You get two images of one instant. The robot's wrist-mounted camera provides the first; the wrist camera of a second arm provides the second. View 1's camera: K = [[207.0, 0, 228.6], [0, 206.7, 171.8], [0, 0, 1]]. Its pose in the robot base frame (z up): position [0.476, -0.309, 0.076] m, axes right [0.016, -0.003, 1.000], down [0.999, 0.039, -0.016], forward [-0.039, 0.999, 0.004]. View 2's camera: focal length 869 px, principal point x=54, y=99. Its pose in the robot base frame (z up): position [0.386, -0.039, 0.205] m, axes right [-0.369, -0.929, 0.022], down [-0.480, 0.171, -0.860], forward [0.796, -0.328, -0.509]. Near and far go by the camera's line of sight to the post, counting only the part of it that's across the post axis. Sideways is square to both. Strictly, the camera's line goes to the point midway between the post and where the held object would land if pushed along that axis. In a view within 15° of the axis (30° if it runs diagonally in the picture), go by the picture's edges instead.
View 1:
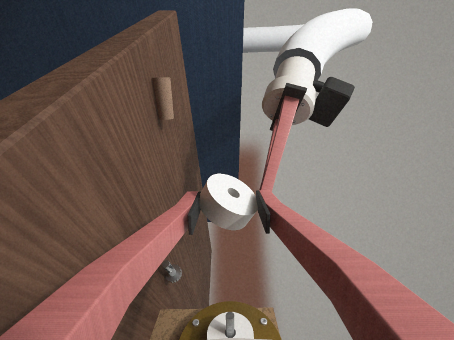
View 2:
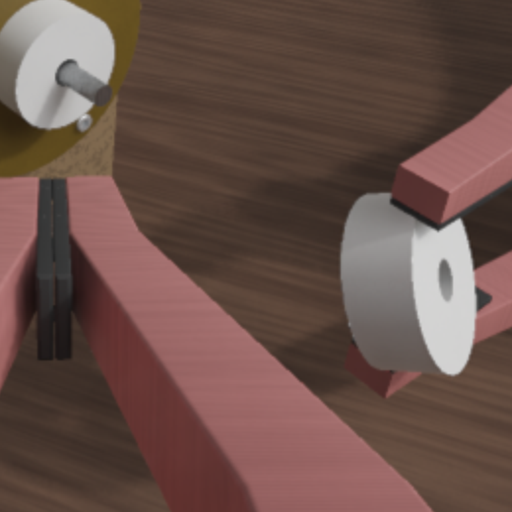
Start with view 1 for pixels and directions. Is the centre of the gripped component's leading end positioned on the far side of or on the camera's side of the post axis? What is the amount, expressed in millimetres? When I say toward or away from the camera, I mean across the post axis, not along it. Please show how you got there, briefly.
View 1: leading end at x=223, y=207, post at x=229, y=315
View 2: leading end at x=377, y=280, post at x=103, y=95
Let g be the gap along the axis, d the offset away from view 1's camera, and s the offset to the right in view 1
s ≈ -3.1 mm
In view 1 it looks 62.3 mm out along the axis: 0.67 g + 0.75 d + 0.01 s = 62.3
In view 2 it looks 74.1 mm out along the axis: 0.77 g - 0.48 d - 0.43 s = 74.1
Solving: g = 94.0 mm, d = -0.8 mm
Final answer: 0.8 mm to the camera's side

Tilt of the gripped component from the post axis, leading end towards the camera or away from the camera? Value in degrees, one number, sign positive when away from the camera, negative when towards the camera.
19

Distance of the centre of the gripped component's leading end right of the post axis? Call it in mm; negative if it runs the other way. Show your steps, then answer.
Leading end at x=223, y=207, post at x=229, y=315
Gap along the axis ≈ 94.5 mm
Pushed straight on, it lands at x=226, y=316
Its miss has a component of 3.8 px left
Scale that way ≈ 1.23 px/mm
Offset = 3.8 / 1.23 = 3.1 mm
Final answer: -3.1

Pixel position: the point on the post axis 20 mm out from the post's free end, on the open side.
x=229, y=295

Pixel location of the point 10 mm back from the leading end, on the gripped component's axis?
x=230, y=197

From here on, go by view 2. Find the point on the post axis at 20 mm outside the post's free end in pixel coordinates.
x=149, y=125

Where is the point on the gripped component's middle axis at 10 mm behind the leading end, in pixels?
x=422, y=280

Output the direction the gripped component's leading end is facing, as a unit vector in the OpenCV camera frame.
[-0.75, 0.14, 0.65]

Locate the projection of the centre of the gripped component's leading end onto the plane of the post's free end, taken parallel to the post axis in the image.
x=105, y=103
